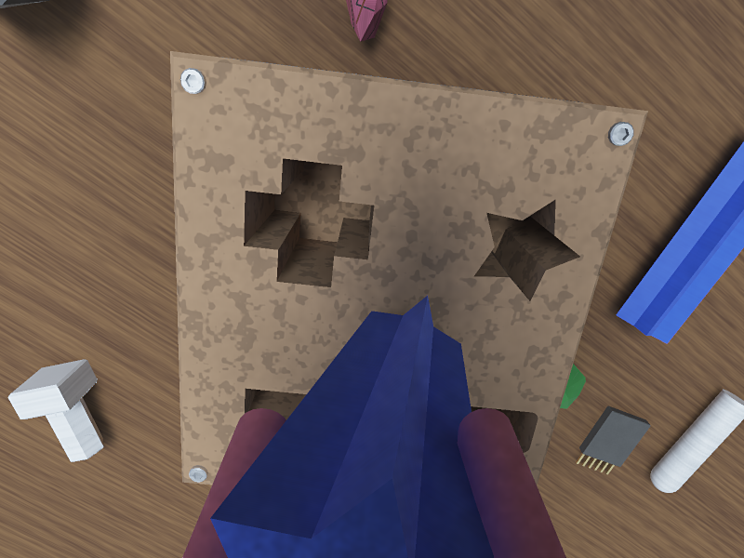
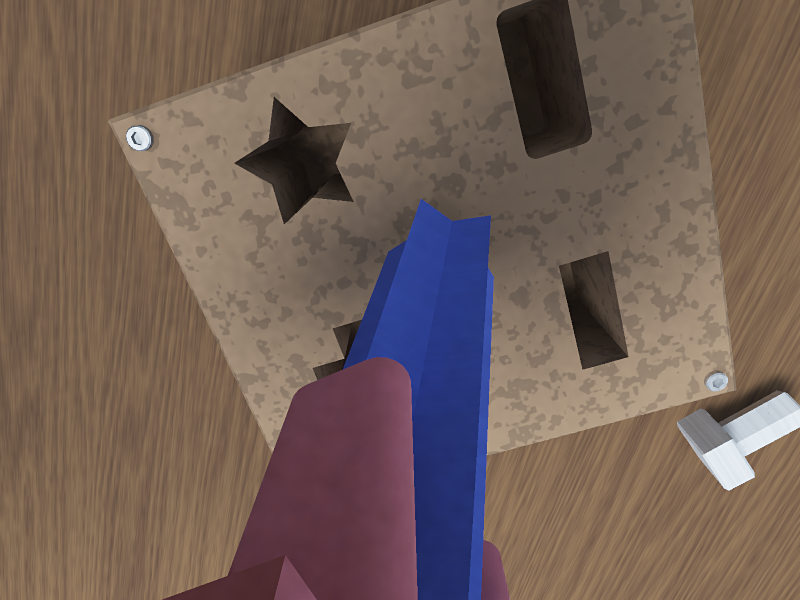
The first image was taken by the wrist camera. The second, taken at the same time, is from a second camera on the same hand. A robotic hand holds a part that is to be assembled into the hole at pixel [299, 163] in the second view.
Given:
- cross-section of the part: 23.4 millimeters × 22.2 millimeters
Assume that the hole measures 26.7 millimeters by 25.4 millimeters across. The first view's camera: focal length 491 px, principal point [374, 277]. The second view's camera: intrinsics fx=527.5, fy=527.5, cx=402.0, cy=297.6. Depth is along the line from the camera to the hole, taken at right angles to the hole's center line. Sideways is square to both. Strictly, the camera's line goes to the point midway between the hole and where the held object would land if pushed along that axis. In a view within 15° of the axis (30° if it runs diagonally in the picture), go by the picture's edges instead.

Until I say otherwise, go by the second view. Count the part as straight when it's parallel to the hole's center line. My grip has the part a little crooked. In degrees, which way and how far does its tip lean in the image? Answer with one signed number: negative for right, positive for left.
-9°
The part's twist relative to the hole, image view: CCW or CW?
CCW
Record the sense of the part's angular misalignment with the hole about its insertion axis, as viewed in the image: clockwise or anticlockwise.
anticlockwise
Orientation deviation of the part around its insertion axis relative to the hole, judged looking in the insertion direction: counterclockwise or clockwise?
counterclockwise
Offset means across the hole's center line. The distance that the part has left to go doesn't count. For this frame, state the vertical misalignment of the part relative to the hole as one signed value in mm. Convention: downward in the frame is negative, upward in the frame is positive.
-16.9 mm
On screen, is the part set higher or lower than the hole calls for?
lower
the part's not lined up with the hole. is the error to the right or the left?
to the right
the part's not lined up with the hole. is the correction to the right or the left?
to the left
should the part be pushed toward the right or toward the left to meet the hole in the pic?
toward the left
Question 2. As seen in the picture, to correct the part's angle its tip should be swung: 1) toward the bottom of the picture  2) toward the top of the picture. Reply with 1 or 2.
1
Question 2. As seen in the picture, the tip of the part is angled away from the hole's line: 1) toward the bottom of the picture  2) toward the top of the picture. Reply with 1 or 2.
2
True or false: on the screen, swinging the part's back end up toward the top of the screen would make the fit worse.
False
